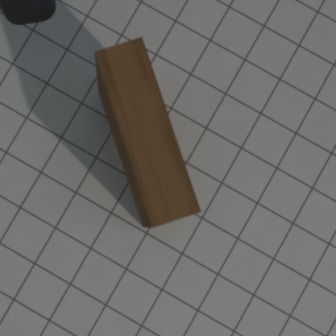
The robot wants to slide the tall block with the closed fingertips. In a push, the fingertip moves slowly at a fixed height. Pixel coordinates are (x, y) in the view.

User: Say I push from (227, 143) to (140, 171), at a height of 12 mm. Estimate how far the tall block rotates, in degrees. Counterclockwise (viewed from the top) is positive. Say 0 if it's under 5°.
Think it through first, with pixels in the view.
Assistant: In the view, it goes mostly left.
The center of mass is at (142, 143). Projected to the push's height, it's at (139, 150).
The push's line passes below the center of mass.
Pushing left, below the center of mass, turns it clockwise.
Answer: -34
